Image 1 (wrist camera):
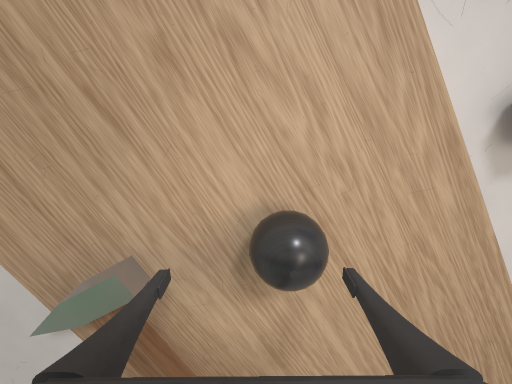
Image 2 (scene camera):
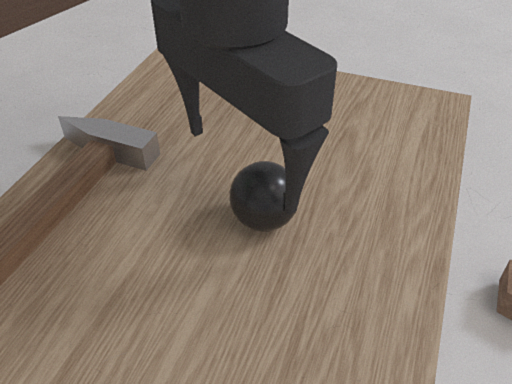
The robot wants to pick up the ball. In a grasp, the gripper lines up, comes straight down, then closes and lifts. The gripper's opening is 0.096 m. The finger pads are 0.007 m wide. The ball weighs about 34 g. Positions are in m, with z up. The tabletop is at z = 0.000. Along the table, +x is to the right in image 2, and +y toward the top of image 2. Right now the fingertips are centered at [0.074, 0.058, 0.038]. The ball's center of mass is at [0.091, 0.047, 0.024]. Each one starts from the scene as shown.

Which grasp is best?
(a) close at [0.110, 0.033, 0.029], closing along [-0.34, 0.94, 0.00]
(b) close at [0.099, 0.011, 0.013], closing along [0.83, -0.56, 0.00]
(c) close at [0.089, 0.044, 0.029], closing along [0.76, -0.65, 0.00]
(c)

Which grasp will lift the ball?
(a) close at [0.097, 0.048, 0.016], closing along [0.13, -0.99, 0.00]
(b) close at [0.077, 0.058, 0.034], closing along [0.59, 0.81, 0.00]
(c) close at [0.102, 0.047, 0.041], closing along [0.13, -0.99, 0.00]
(a)

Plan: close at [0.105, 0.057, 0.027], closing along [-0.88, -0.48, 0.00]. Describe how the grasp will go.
It's held firmly, and lifts cleanly.

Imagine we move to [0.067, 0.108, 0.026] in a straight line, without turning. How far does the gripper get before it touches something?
About 0.010 m
